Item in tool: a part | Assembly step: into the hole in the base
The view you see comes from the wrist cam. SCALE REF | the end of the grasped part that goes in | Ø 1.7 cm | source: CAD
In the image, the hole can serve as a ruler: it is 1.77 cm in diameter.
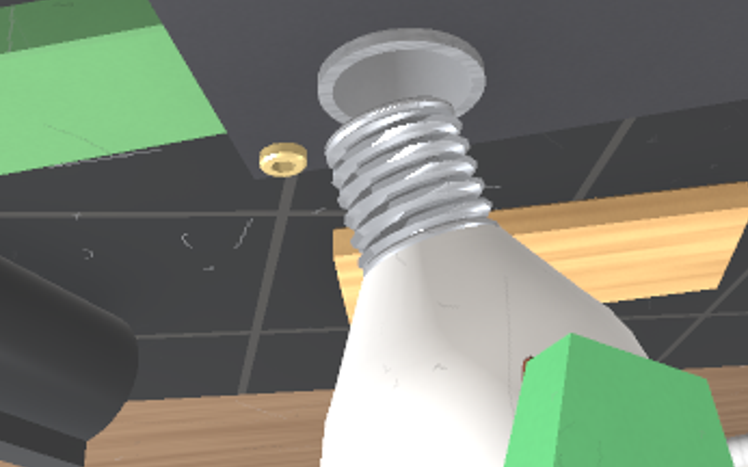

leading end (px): (389, 128)
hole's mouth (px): (403, 89)
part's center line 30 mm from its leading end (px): (472, 368)
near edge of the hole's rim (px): (400, 49)
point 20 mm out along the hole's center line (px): (414, 234)
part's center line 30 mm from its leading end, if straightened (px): (406, 374)
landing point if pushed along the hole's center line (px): (386, 84)
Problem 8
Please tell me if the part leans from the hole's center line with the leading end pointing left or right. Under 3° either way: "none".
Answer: left
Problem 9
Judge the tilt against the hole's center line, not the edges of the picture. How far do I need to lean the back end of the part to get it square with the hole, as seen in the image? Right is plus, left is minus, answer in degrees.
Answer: -14°
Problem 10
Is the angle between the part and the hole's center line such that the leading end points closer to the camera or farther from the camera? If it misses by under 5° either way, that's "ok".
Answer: closer
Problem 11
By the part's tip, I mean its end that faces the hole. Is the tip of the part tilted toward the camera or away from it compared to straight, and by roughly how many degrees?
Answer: Toward the camera, 9°
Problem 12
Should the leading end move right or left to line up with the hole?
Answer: right
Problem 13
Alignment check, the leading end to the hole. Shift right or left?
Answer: right
